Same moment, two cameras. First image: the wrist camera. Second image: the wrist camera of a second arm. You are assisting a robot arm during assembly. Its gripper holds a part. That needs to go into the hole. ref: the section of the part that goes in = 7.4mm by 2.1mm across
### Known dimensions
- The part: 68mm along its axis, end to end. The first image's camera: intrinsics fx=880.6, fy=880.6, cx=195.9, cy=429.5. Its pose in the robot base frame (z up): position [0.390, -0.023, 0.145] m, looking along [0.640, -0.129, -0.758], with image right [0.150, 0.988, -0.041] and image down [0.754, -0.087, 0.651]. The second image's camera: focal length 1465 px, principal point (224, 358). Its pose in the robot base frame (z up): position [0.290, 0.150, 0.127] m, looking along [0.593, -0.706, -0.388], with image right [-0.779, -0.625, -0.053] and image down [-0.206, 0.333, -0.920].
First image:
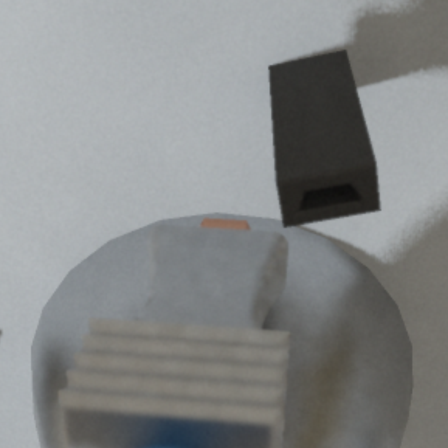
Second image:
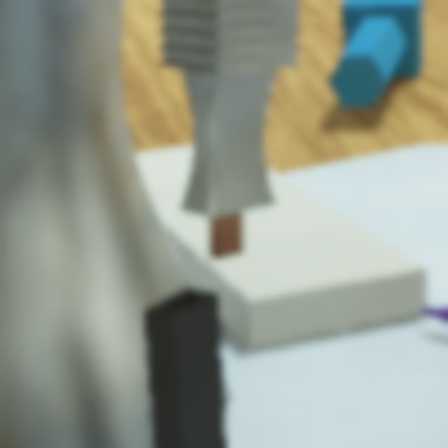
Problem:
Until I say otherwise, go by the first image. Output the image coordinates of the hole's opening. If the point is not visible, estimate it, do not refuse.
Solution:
(328, 197)
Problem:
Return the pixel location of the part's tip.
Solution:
(225, 226)
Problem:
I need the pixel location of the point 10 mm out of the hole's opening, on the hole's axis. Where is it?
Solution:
(335, 236)
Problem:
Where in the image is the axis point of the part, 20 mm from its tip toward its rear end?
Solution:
(204, 317)
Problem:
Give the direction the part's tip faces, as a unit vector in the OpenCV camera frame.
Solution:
[0.14, -0.65, 0.74]
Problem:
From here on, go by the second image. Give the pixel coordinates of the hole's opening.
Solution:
(181, 300)
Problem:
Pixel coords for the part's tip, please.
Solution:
(227, 255)
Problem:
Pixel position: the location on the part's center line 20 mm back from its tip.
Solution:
(229, 138)
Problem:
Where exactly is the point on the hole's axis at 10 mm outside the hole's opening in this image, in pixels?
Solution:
(177, 242)
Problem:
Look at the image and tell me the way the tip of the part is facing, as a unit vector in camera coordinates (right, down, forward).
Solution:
[-0.01, 0.95, 0.32]
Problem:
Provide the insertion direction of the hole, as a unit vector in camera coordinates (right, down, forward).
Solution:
[0.05, 0.92, 0.39]
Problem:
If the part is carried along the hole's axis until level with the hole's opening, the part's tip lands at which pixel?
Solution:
(228, 276)
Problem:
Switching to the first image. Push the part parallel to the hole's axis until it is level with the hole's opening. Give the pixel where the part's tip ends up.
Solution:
(225, 212)
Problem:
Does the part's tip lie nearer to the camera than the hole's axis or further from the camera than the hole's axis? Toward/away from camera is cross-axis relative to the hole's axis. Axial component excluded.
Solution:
Further
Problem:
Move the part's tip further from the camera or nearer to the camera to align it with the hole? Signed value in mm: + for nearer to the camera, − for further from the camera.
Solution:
1
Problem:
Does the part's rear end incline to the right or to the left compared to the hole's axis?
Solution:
Left
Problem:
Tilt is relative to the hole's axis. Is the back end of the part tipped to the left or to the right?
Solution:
left
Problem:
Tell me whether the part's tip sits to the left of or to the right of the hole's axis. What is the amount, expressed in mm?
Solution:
13 mm left
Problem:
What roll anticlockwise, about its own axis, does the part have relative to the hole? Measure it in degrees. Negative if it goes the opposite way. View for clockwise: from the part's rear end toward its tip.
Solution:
-12
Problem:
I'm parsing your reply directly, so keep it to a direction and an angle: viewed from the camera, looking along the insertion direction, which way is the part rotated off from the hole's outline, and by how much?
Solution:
clockwise 12°
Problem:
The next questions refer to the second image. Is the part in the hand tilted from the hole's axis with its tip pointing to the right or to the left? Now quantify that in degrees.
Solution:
4° left
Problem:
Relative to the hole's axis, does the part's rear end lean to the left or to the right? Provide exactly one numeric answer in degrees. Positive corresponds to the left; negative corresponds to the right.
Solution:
-4
